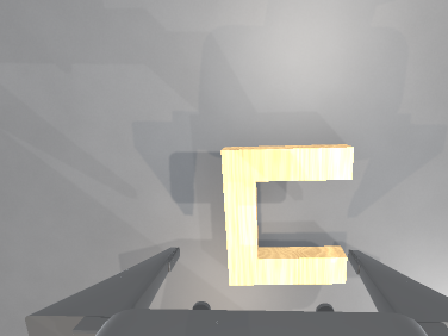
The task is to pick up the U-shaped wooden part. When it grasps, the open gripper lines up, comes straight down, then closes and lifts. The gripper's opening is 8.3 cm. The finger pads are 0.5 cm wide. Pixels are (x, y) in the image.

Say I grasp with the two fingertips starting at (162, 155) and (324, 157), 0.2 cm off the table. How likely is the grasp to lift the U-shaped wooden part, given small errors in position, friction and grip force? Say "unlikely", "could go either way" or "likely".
unlikely
